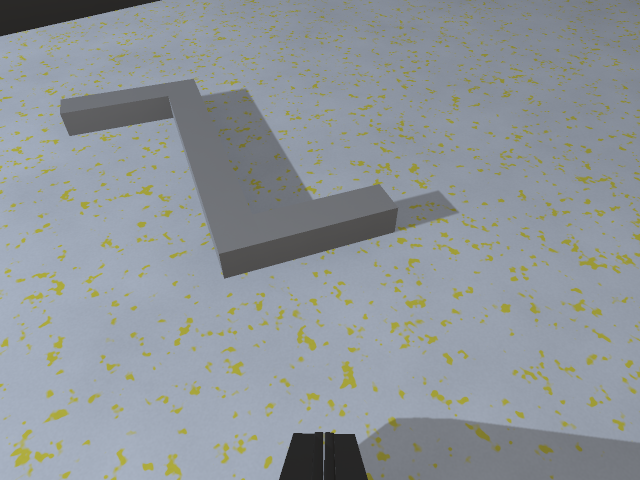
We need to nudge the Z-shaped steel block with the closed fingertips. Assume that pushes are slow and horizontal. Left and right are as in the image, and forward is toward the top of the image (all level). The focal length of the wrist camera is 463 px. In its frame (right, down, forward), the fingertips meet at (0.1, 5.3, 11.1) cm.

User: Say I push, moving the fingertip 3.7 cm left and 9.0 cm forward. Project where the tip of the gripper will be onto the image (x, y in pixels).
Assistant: (225, 216)

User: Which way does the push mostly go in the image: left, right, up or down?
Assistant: up

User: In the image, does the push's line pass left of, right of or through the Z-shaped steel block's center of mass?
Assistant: Through it

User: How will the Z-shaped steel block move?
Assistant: It slides along with almost no turn.

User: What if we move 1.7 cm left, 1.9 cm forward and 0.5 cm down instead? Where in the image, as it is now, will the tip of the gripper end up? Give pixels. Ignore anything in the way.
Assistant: (263, 397)

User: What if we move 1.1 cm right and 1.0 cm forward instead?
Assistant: (366, 423)
